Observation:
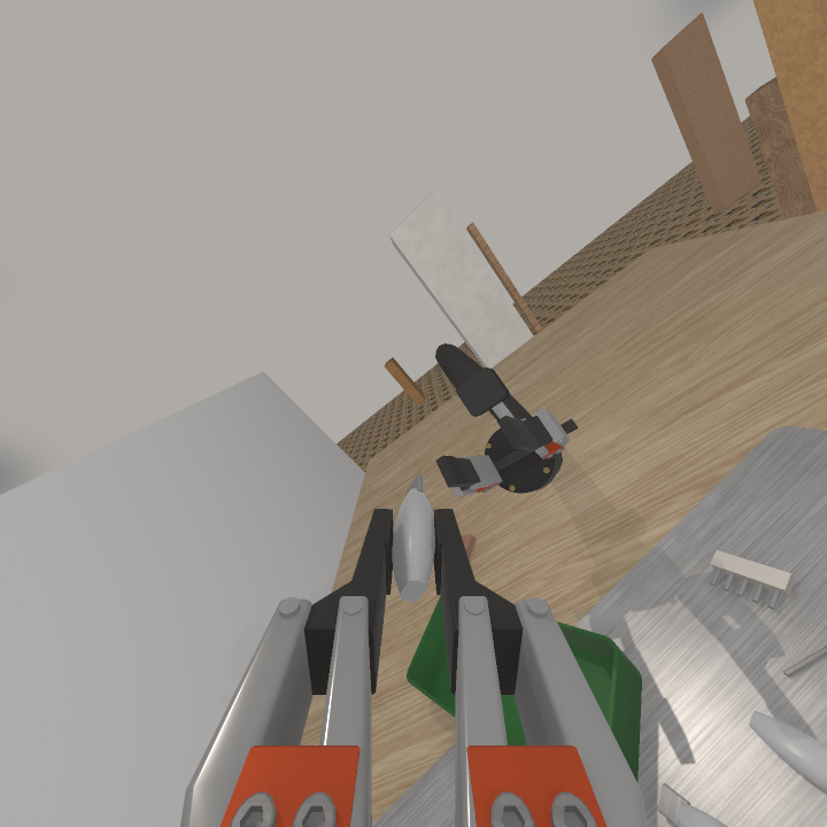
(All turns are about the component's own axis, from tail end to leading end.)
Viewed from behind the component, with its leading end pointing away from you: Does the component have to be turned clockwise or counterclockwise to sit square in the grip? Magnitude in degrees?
counterclockwise, 28 degrees
